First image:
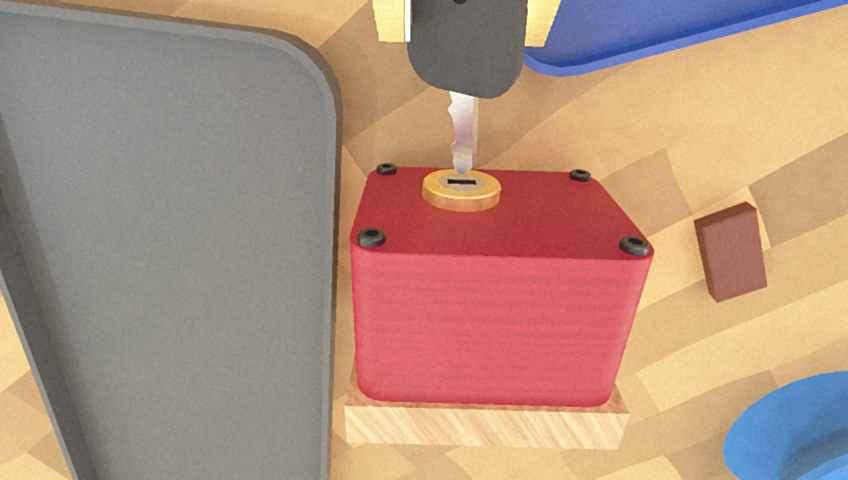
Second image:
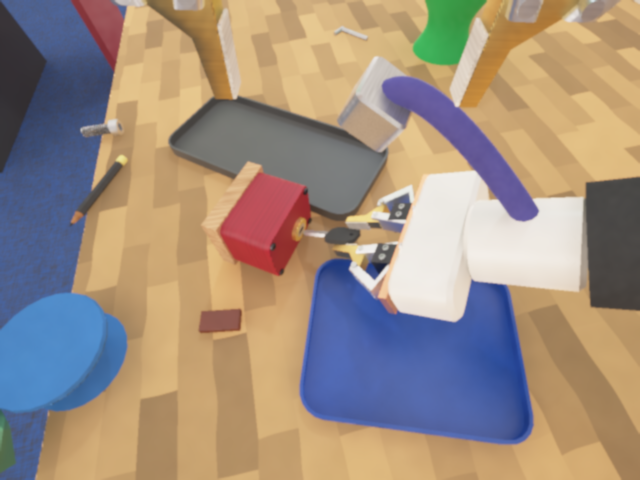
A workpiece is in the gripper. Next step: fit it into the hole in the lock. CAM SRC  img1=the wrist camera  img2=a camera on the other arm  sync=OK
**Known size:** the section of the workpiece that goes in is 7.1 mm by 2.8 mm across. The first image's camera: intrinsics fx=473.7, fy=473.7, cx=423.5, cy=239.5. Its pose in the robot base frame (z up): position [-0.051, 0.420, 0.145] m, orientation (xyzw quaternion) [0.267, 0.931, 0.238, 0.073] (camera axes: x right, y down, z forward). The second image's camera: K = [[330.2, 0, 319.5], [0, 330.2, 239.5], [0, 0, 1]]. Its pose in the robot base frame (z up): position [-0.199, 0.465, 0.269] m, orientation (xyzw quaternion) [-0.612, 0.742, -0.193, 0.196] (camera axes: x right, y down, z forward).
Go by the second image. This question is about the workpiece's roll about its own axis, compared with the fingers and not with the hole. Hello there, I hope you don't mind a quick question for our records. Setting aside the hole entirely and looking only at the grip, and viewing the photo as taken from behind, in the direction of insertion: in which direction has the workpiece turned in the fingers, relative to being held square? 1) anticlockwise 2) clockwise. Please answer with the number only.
2
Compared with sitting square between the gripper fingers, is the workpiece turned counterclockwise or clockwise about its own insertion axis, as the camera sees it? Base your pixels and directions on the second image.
Clockwise
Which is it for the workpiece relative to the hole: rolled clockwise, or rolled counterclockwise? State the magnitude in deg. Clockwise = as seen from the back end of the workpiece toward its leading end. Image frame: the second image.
29.8° clockwise
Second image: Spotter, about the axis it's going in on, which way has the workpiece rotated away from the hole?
Clockwise
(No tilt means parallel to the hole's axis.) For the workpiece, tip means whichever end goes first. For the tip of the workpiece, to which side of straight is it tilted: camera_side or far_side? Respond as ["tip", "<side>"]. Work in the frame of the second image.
["tip", "far_side"]
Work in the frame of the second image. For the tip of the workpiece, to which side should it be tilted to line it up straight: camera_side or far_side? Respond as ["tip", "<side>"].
["tip", "camera_side"]
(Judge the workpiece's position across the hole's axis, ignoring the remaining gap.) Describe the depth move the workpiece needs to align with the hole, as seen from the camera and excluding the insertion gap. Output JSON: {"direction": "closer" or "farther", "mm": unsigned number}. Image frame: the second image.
{"direction": "closer", "mm": 1.5}
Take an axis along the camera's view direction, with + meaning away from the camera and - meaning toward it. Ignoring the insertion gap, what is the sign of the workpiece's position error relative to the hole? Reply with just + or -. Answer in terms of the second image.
+
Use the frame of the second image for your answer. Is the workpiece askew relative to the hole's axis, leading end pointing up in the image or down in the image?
down
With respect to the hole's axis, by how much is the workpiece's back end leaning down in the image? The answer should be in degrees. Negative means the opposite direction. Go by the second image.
-11.9
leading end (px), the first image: [462, 170]
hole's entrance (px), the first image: [461, 182]
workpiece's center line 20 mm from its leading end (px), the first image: [462, 104]
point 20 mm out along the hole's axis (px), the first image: [467, 108]
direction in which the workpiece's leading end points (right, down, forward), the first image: [0.05, 0.70, 0.71]
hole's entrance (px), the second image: [301, 230]
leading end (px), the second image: [304, 232]
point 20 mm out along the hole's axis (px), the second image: [321, 237]
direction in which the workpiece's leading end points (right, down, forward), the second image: [-0.89, -0.09, 0.44]
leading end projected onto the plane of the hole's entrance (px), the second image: [301, 231]
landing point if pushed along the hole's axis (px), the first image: [461, 179]
